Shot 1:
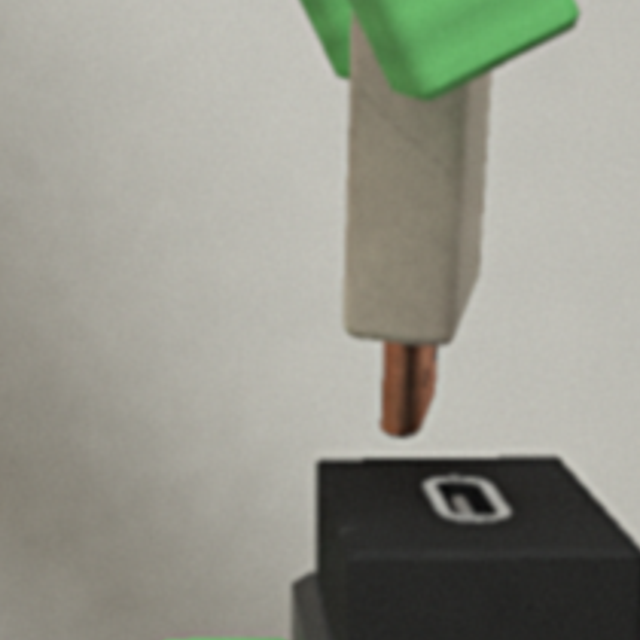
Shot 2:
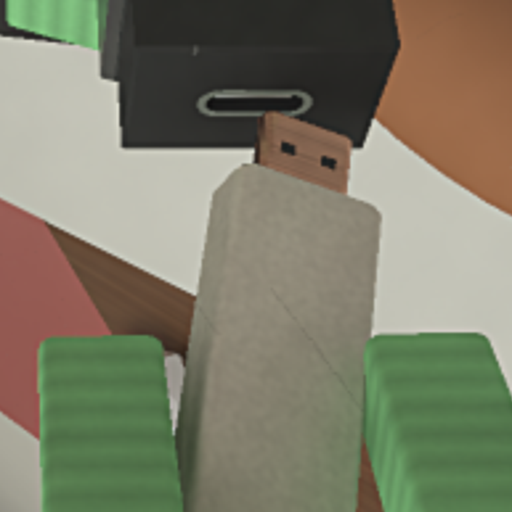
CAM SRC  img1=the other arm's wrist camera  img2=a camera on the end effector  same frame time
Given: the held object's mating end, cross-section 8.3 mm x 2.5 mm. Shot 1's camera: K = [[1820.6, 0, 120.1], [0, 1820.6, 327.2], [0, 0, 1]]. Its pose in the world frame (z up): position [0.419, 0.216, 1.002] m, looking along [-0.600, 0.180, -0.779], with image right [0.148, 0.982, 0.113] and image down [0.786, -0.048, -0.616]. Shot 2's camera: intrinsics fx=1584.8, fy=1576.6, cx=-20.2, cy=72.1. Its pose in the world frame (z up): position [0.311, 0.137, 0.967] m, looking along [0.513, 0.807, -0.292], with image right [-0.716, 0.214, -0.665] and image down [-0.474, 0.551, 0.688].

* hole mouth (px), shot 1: (465, 498)
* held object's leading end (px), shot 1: (408, 412)
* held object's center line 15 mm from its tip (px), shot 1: (418, 180)
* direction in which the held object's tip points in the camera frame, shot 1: [0.02, 0.93, 0.37]
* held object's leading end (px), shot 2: (305, 129)
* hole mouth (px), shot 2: (254, 103)
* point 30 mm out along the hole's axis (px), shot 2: (291, 427)
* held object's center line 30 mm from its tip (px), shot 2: (264, 464)
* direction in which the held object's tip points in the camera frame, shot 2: [0.21, -0.81, 0.54]
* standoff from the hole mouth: 4.6 mm
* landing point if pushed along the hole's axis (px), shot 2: (299, 83)
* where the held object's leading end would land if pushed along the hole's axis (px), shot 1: (407, 485)
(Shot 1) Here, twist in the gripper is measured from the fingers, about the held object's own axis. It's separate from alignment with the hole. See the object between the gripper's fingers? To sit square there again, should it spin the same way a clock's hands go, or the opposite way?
It should spin the opposite way to a clock's hands, by 18°.
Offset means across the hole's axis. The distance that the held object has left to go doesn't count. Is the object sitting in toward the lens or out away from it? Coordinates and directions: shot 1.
out
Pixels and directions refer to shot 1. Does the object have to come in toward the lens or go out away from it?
in
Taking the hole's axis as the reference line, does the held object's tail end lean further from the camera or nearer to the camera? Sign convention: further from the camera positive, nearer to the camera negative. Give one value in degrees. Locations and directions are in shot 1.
-12
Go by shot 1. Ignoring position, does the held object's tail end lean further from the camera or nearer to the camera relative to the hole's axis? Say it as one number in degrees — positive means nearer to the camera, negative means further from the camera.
12
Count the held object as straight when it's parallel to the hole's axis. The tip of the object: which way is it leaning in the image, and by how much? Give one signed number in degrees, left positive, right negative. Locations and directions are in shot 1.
2°
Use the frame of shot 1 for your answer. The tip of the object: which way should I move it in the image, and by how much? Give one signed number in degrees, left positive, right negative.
-2°
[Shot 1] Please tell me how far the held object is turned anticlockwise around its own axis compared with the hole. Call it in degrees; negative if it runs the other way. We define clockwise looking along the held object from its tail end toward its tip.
-17
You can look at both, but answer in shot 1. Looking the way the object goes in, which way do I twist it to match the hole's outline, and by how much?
Counterclockwise, 17°
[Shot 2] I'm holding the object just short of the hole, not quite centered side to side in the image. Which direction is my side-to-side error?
Rightward.
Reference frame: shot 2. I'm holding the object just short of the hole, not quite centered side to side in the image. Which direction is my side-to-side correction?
Leftward.
